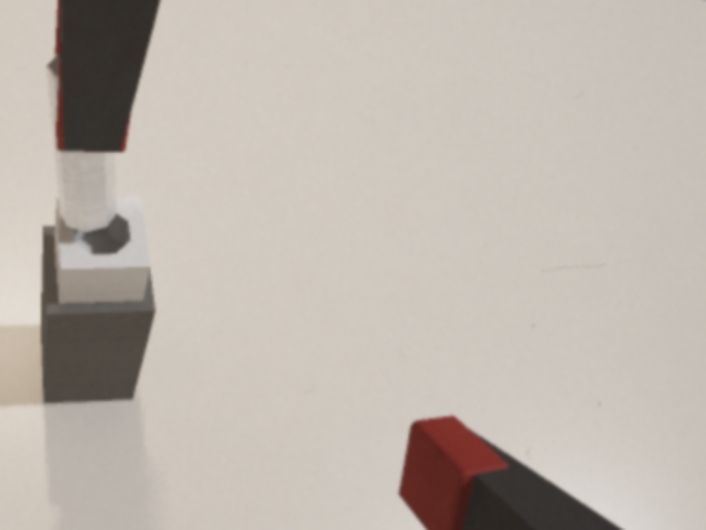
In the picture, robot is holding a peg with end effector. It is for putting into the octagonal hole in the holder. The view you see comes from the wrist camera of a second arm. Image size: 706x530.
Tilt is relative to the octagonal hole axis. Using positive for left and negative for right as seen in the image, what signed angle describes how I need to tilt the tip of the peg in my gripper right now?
7°
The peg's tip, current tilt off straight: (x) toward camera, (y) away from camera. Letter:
x
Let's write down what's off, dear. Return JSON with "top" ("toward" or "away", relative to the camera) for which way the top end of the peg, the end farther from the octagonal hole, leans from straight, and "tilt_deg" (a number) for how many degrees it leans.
{"top": "away", "tilt_deg": 9}
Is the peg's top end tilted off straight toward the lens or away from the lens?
Away from the lens, 9 degrees.
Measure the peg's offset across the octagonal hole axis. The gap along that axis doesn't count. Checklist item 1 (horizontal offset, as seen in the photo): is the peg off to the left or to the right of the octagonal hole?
Left
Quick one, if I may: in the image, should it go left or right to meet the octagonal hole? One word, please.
right
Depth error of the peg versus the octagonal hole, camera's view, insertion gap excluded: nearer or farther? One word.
farther
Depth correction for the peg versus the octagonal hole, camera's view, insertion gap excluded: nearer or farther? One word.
nearer
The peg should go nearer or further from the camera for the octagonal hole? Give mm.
Nearer, 2.3 mm.
